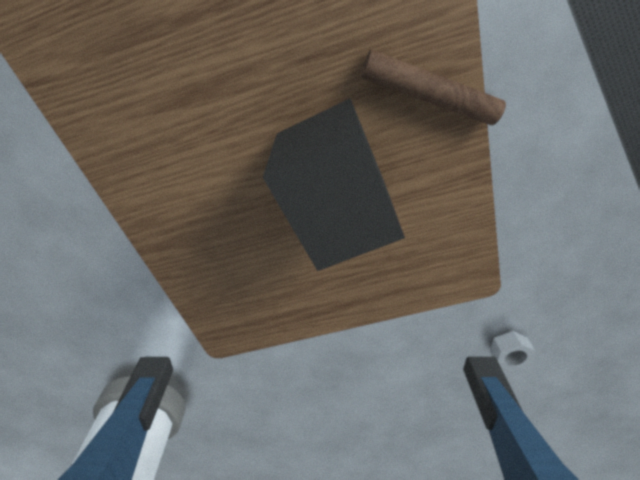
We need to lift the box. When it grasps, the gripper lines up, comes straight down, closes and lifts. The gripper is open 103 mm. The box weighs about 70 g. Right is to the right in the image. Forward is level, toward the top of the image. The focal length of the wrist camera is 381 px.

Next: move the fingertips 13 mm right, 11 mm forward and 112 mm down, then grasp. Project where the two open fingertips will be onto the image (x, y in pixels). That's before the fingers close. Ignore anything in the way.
(253, 197) and (428, 197)

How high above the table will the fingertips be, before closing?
57 mm

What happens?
It's held firmly, and lifts cleanly.

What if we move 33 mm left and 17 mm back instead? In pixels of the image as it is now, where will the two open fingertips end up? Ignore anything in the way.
(94, 394) and (368, 394)

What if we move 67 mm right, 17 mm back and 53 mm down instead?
(349, 301) and (557, 301)

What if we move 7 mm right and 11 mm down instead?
(200, 340) and (472, 340)

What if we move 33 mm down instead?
(197, 300) and (438, 300)

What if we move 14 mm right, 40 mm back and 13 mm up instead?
(219, 461) and (490, 461)

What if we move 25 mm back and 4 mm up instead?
(182, 416) and (454, 416)

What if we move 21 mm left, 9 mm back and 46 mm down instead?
(163, 296) and (384, 296)
